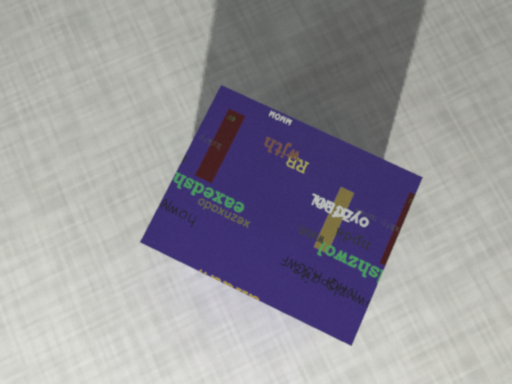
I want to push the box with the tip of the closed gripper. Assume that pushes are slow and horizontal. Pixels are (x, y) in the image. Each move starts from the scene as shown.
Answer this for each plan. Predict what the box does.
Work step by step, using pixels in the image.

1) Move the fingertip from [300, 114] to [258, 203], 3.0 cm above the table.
Center of mass: [278, 216]
Looking along the push, its line passes 1.3 cm right of the center of mass.
Pushing on the right turns it counterclockwise.
Answer: It slides, and turns counterclockwise by about 10° (seen from above).

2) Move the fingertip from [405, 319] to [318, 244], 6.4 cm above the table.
Center of mass: [278, 216]
The line of the push goes through the center of mass.
That leaves almost no lever to turn it.
Answer: It slides along with almost no turn.
